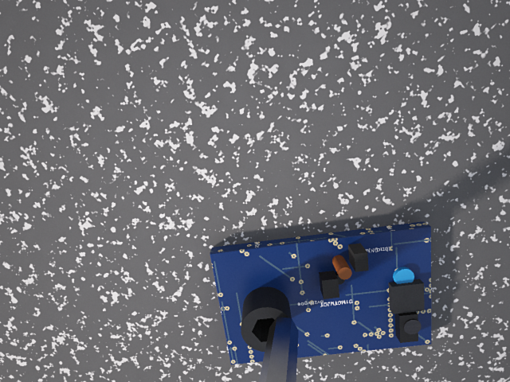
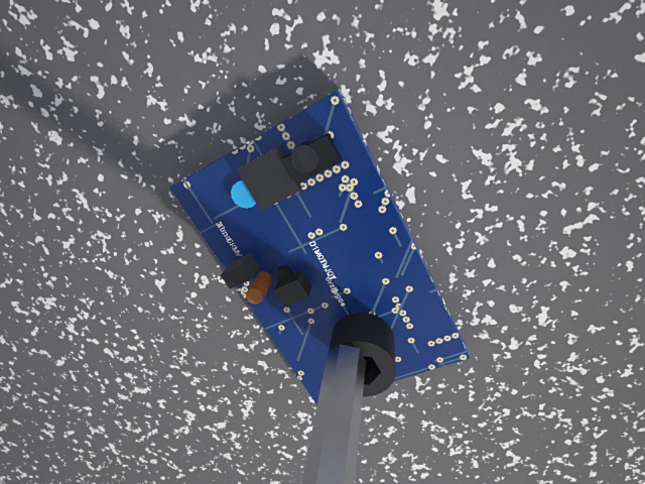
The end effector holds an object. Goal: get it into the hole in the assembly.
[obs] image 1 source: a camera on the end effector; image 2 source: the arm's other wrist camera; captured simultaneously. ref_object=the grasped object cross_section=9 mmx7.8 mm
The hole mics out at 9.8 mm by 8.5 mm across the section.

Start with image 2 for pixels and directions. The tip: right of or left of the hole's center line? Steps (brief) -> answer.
Tip at (347, 355), hole at (360, 370)
Gap along the axis ≈ 0.7 mm
Pushed straight in, it lands at (347, 353)
Its miss has a component of 14.8 px left
Scale that way ≈ 4.26 px/mm
Offset = 14.8 / 4.26 = 3.5 mm
So: Left
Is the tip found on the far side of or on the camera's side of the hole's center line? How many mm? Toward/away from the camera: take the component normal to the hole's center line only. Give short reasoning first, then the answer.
Image 2: tip at (347, 355), hole at (360, 370)
Image 1: tip at (284, 328), hole at (266, 330)
Let g be the gap along the axis, d the offset away from image 2's camera, and s the offset to the right in image 2
s ≈ -3.5 mm
In image 2 it looks -2.9 mm out along the axis: 0.66 g + 0.75 d + 0.02 s = -2.9
In image 1 it looks -0.5 mm out along the axis: 0.62 g - 0.33 d + 0.71 s = -0.5
Solving: g = 0.8 mm, d = -4.5 mm
So: Camera's side, 4.5 mm
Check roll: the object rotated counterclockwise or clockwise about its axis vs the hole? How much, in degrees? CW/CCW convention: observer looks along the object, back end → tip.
Clockwise, 8 deg
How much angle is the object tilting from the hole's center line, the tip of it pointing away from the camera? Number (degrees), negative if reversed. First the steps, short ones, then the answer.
Tip at (347, 355)
20 mm back along its center line: (334, 437)
If it were straight, that would be at (338, 426)
The difference has a component of 13.0 px away from the camera
At about 3.81 px/mm, that's 13.0 / 3.81 = 3.4 mm
Its back end leans asin(3.4 / 20) = 10° that way, so its tip points towards the camera
So: -10
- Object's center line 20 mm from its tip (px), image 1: (278, 374)
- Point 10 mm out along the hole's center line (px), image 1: (267, 353)
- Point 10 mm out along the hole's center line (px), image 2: (358, 402)
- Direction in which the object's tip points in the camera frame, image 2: [0.17, -0.55, 0.82]
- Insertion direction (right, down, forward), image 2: [0.14, -0.40, 0.91]
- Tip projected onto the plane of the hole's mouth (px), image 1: (283, 326)
